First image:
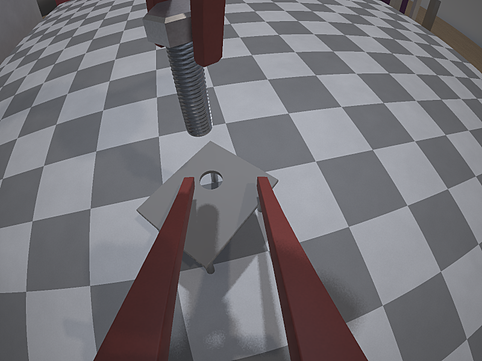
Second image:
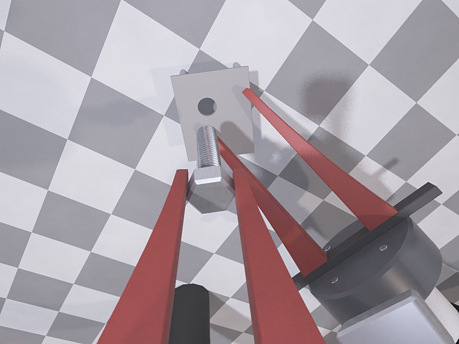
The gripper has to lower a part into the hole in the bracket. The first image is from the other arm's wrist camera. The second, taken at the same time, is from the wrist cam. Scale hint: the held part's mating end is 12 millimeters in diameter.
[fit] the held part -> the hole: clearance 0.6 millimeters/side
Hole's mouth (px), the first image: [211, 179]
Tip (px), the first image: [199, 127]
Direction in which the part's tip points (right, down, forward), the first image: [0.02, 0.52, 0.85]
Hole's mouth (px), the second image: [207, 107]
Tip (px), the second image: [206, 133]
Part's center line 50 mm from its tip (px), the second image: [210, 188]
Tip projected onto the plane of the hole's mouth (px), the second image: [205, 109]
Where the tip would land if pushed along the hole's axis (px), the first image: [207, 180]
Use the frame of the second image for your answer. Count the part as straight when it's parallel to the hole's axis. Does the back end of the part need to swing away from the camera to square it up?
No
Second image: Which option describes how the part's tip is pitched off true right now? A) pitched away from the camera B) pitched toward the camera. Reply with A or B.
B
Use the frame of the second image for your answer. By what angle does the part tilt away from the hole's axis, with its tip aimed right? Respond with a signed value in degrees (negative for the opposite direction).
-1
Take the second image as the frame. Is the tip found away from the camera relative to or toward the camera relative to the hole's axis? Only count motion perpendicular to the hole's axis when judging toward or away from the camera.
Away
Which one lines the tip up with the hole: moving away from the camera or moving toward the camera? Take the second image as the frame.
Toward
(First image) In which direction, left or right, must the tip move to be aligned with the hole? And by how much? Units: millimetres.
Right, 2 mm
